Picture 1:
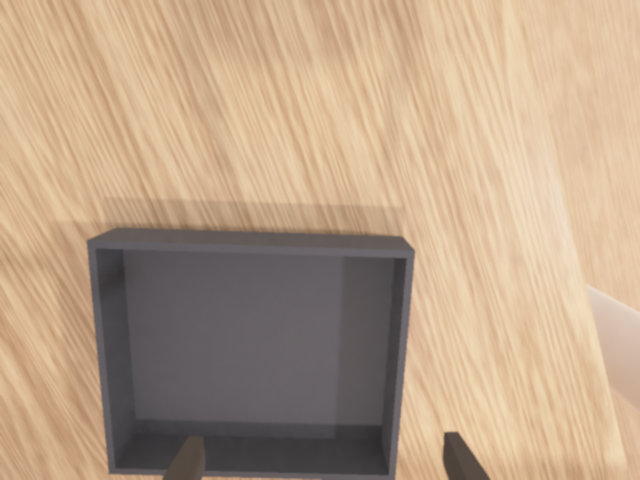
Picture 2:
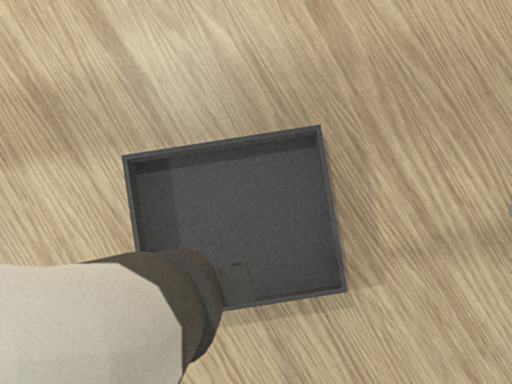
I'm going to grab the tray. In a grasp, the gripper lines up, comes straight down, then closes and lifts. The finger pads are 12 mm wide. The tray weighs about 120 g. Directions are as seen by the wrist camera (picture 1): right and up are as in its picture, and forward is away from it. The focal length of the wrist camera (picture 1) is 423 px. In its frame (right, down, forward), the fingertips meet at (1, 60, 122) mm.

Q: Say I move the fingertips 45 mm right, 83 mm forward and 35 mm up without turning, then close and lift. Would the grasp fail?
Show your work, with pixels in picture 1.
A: Open fingertips: (344, 292) and (486, 290)
Their height above the table: 43 mm
Way in: clear.
Between the pads: nothing. They close 11 mm short of it.
Answer: Yes

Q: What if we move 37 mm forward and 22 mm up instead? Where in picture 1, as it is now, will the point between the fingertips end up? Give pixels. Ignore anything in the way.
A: (322, 340)

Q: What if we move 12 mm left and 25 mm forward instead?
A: (288, 412)

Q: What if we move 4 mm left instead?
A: (311, 447)

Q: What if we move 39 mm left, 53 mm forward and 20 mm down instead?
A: (227, 434)

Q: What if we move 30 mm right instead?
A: (428, 447)

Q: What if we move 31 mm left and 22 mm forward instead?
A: (233, 417)

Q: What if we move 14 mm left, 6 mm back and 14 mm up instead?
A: (271, 406)
